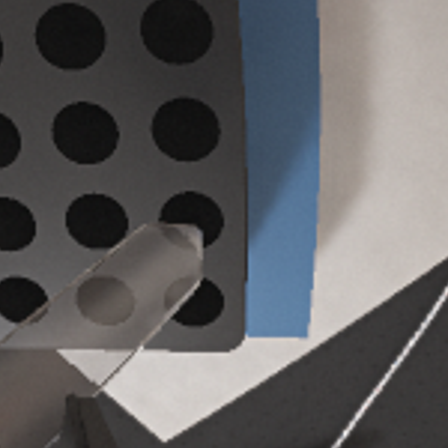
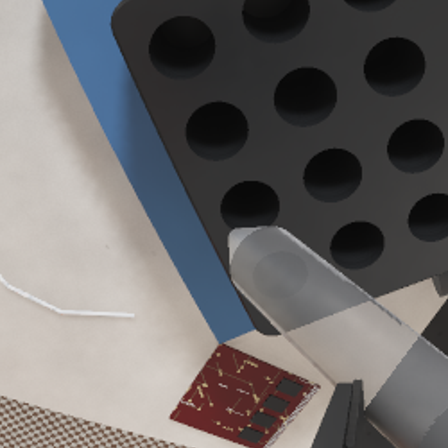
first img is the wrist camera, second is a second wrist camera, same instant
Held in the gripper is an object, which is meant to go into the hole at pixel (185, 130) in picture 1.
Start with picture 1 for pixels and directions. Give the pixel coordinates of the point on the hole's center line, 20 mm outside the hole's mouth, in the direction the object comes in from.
(184, 158)
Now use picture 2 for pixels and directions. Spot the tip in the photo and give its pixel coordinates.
(236, 236)
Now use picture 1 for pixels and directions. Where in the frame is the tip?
(192, 234)
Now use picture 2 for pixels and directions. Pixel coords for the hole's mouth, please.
(250, 207)
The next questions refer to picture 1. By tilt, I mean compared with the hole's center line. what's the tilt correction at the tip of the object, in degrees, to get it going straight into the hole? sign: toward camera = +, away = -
+3°
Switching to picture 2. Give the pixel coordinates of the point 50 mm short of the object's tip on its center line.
(339, 328)
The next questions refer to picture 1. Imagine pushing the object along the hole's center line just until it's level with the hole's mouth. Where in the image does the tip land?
(194, 170)
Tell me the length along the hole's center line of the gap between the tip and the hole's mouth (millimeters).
37.8 mm
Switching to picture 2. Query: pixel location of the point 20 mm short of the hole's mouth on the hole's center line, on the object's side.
(254, 237)
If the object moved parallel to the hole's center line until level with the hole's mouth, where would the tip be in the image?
(230, 178)
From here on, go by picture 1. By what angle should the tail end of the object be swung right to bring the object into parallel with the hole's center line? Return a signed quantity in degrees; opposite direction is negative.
+22
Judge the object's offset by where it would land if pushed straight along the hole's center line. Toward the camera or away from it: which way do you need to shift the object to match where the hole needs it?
Toward
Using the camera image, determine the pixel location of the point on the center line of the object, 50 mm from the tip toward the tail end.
(86, 334)
